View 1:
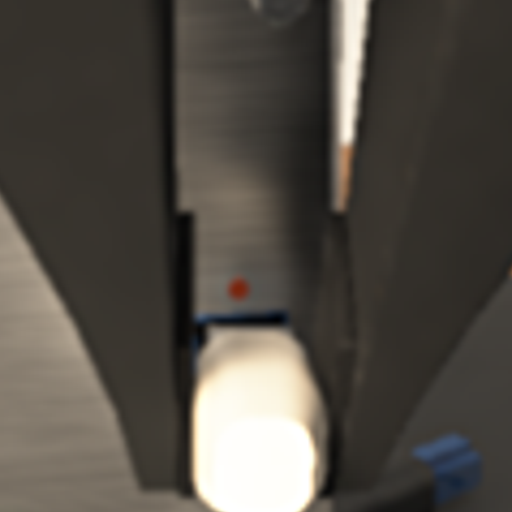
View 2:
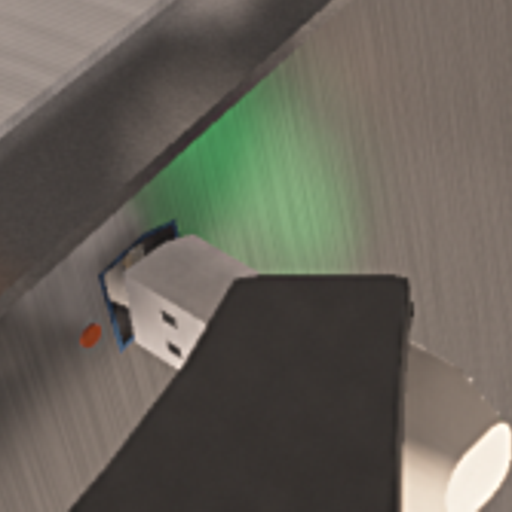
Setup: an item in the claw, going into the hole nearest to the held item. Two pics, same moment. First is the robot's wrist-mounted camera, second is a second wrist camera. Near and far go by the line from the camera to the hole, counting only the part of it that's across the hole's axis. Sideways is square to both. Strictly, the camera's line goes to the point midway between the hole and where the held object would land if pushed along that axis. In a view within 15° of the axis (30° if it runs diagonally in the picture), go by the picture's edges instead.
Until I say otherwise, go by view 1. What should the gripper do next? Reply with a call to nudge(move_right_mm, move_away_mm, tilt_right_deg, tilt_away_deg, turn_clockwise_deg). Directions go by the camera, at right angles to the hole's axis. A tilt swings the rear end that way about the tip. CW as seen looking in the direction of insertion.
nudge(-0.6, 0.0, 0, 8, -4)

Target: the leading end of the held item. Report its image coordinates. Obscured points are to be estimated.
x=248, y=363

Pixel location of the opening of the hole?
x=241, y=357

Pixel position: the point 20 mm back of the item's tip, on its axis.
x=255, y=413

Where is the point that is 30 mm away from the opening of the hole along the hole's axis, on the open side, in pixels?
x=252, y=483

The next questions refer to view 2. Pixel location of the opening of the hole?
x=146, y=279

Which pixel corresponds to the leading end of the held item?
x=161, y=281

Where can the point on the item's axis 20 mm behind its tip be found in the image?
x=325, y=380

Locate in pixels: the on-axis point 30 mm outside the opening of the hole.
x=427, y=396

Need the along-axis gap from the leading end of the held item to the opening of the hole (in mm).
2

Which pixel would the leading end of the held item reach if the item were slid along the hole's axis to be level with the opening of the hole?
x=145, y=274

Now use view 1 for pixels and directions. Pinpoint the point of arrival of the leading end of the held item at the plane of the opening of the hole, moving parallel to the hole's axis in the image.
x=247, y=356

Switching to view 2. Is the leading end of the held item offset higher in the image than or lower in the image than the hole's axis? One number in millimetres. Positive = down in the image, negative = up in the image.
0
